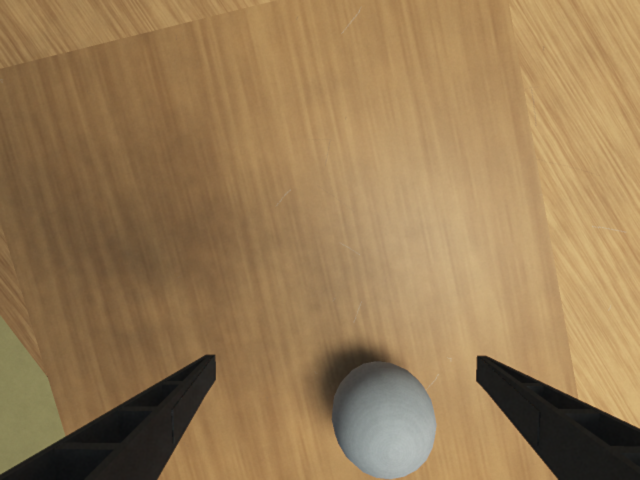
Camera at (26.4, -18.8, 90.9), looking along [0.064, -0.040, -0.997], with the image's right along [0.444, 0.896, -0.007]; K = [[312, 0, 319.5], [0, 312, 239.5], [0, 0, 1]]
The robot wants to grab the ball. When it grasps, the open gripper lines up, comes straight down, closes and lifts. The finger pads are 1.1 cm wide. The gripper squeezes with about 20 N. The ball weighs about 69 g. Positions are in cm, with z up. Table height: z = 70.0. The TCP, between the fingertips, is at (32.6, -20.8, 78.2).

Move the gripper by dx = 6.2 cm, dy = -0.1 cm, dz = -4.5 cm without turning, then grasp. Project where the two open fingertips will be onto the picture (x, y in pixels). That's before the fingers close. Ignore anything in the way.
(290, 423) and (480, 424)

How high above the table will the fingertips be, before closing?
3.7 cm

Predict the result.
It's held firmly, and lifts cleanly.
